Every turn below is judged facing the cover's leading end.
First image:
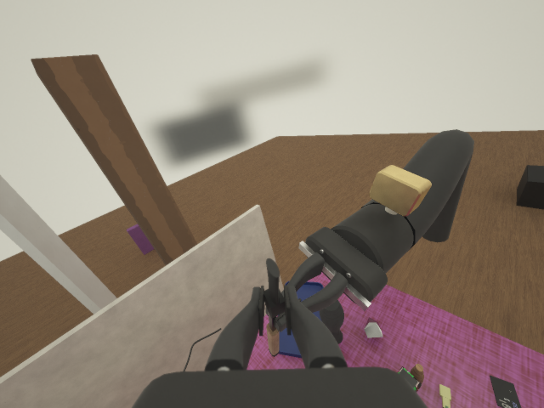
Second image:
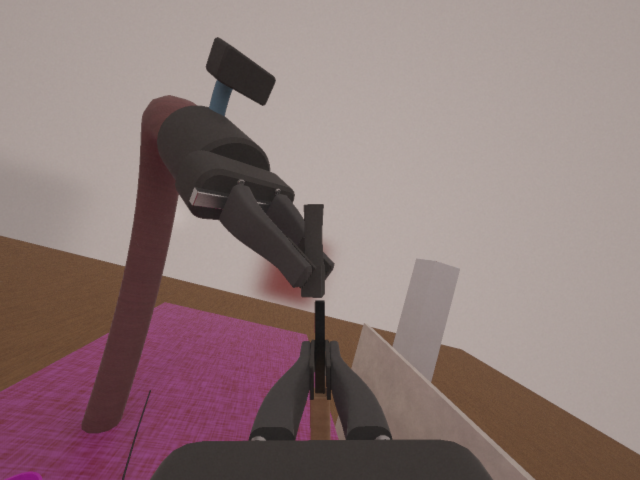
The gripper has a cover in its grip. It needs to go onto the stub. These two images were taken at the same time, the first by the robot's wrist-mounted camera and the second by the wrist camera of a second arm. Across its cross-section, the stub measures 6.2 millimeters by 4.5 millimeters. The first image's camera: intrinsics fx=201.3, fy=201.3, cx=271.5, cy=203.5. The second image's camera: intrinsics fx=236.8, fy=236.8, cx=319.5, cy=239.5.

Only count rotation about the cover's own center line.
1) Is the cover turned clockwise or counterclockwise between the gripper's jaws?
clockwise
